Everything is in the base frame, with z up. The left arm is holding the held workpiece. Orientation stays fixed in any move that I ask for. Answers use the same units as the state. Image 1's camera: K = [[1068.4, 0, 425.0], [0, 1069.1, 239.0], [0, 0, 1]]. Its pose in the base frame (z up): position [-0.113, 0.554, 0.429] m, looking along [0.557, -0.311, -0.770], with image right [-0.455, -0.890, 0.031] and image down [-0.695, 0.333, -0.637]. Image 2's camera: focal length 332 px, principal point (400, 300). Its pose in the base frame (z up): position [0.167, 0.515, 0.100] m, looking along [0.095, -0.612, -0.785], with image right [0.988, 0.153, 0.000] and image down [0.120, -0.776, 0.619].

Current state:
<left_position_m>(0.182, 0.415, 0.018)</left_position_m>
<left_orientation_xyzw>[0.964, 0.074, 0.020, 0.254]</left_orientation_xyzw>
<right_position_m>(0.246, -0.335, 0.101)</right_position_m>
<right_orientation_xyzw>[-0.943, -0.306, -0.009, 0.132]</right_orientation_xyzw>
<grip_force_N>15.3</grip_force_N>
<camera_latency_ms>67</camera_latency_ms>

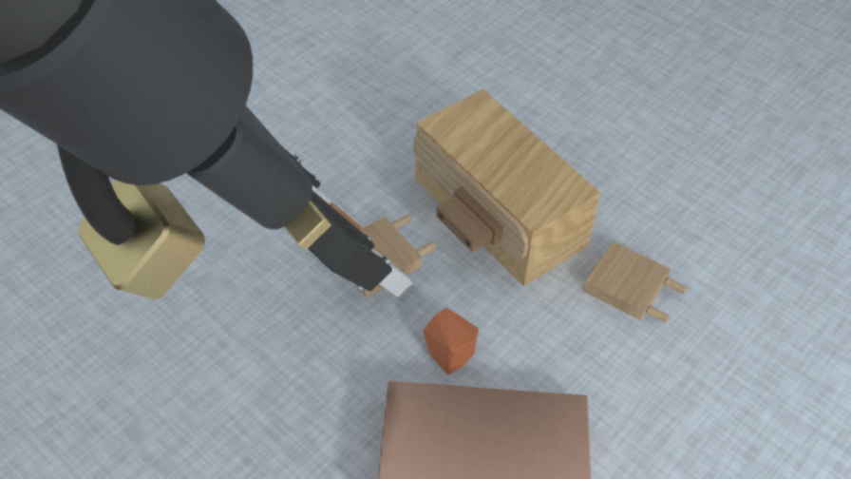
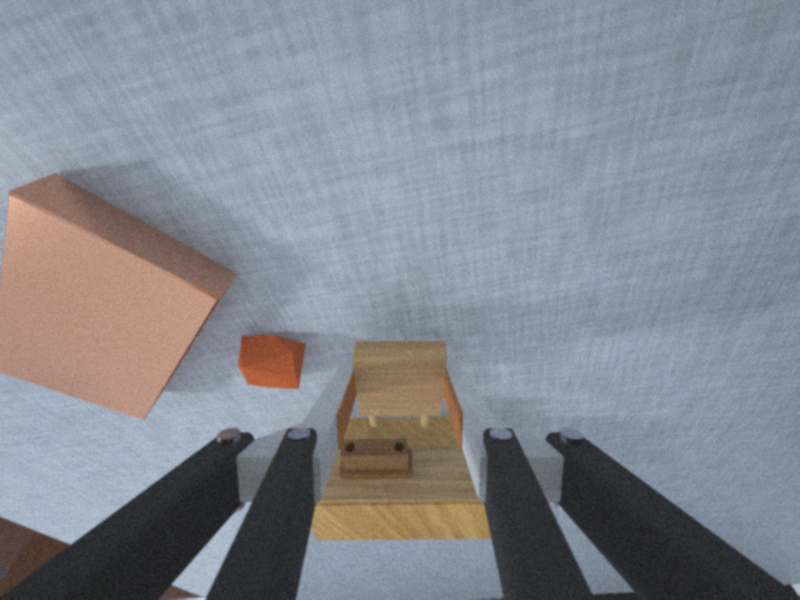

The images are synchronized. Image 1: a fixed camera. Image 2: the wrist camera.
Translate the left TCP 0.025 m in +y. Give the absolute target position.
(0.182, 0.440, 0.018)

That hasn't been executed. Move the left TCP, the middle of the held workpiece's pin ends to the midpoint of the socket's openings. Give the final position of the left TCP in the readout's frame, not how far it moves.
(0.173, 0.402, 0.022)

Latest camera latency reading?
67 ms
